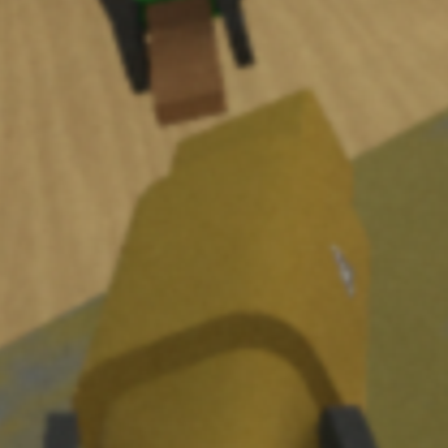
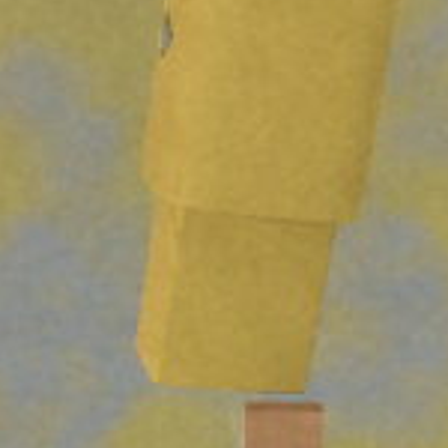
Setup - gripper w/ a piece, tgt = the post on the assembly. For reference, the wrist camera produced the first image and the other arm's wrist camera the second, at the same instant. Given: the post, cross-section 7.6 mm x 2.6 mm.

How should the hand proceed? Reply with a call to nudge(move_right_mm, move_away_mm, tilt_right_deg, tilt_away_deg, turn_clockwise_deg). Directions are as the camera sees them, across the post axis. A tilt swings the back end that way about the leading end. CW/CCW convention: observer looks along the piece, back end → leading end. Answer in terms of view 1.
nudge(-6.9, -6.0, 9, 2, 14)
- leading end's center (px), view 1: (264, 157)
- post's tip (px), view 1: (190, 109)
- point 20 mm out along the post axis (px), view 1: (200, 193)
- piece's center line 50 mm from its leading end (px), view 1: (218, 420)
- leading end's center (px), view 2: (218, 370)
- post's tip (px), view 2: (283, 406)
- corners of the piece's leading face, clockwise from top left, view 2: (133, 346), (277, 356), (307, 396), (152, 386)
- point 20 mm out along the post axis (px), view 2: (286, 205)
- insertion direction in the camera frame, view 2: [0.00, 0.98, 0.19]
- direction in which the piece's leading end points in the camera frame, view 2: [-0.15, 0.96, 0.24]
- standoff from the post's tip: 1.5 mm
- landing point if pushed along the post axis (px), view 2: (218, 384)
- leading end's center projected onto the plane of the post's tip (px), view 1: (263, 151)
